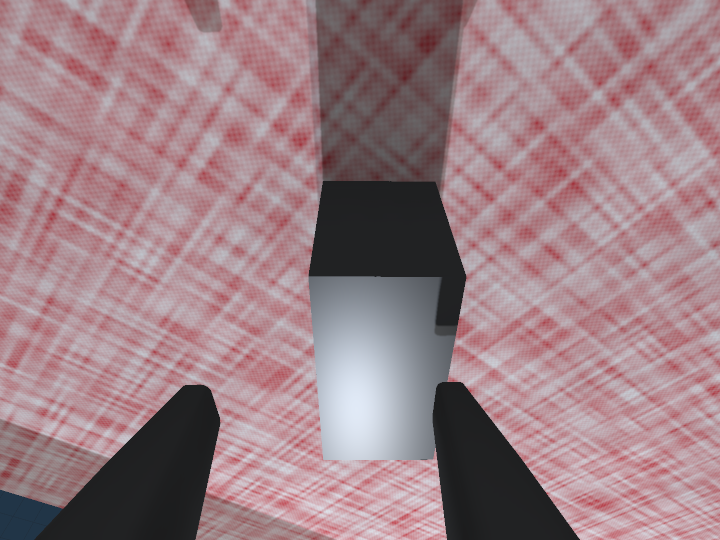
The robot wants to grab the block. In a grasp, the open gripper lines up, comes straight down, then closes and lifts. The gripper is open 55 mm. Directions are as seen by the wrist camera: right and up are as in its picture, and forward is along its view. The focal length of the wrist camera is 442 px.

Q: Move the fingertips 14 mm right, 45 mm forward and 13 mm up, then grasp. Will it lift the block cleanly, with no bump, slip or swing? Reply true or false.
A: true

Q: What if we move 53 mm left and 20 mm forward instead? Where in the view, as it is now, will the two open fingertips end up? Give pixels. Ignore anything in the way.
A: (59, 383) and (244, 381)

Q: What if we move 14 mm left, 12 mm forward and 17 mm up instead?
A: (179, 330) and (376, 327)

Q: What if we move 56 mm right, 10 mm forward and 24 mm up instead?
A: (430, 307) and (631, 304)

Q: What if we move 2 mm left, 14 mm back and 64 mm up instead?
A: (185, 131) and (435, 127)
